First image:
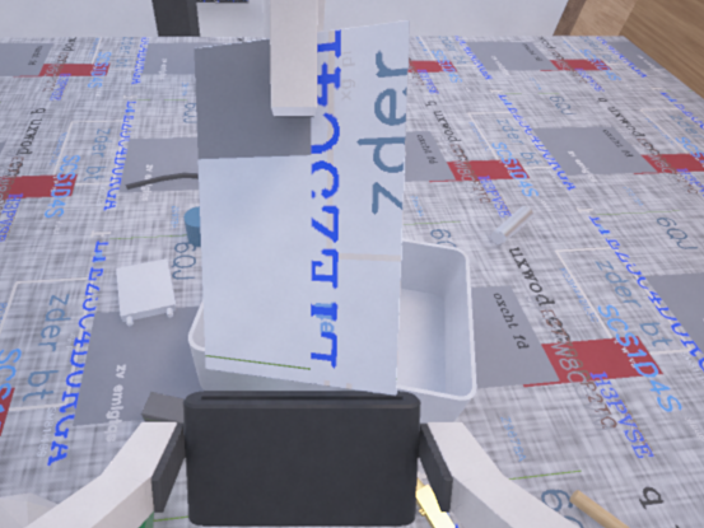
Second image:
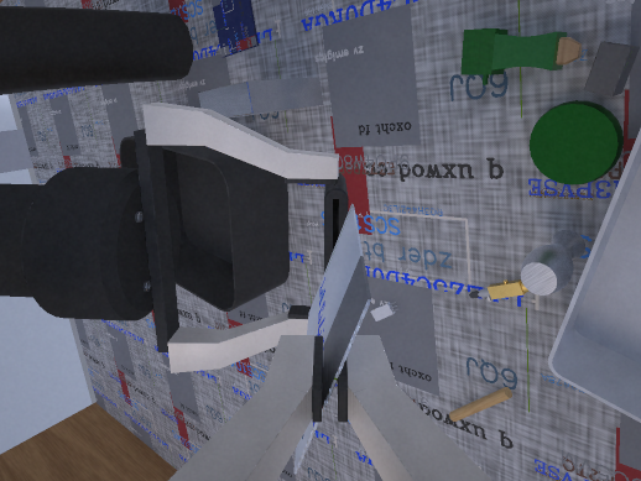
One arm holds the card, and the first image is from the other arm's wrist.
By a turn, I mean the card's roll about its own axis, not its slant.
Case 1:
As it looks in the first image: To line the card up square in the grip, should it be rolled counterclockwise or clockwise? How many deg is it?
Counterclockwise, 20 degrees
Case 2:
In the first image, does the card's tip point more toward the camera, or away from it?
Away
